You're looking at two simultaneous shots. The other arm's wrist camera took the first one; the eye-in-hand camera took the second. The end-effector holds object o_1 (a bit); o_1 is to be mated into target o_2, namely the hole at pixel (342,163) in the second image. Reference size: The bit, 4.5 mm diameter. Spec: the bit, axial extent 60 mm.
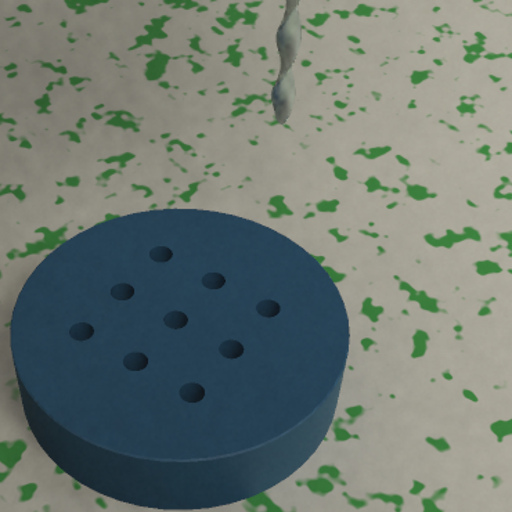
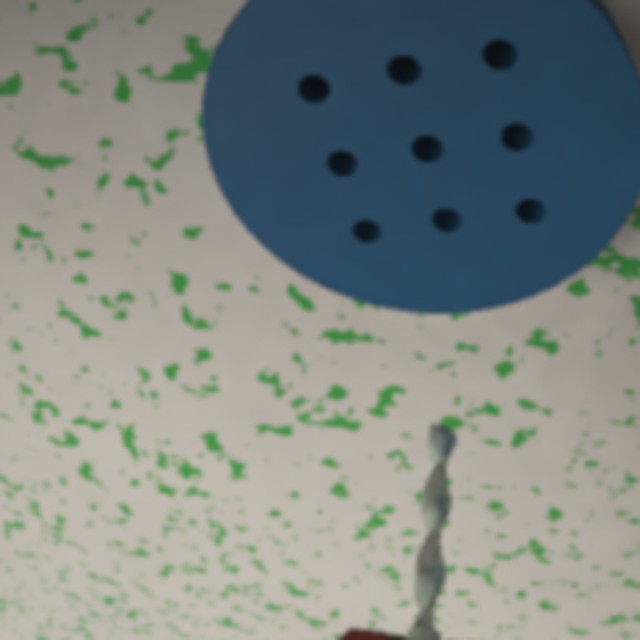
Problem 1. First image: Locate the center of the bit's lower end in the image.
[280, 117]
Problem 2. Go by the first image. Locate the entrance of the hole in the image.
[231, 349]
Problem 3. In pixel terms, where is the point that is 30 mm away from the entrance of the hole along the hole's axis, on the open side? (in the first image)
[239, 232]
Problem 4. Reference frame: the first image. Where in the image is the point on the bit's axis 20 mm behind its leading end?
[290, 15]
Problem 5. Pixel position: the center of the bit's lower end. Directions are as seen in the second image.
[443, 429]
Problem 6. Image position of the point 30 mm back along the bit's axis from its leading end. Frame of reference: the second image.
[426, 610]
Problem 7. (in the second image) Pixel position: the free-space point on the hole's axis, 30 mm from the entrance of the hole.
[298, 280]
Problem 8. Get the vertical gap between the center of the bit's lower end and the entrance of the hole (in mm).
29.2 mm
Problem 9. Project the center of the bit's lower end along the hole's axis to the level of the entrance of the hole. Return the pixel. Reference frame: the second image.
[457, 305]
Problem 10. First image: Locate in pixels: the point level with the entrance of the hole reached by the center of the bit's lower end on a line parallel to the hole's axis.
[268, 235]
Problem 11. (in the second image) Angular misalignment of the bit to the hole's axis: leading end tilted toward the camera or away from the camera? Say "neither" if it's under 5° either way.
neither
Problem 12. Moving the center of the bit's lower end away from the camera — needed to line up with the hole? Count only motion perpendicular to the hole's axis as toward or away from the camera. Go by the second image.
no
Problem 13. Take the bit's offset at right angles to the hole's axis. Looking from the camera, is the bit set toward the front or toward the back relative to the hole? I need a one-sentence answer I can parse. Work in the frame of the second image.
It is set toward the back.
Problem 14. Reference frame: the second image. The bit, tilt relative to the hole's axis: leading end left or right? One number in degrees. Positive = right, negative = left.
-1
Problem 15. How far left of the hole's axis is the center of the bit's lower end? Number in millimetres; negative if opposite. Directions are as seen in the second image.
-23.5
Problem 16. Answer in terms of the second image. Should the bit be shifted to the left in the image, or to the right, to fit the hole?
It should be shifted to the left.
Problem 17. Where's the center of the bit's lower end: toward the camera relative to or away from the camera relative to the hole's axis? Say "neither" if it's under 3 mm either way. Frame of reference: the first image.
away
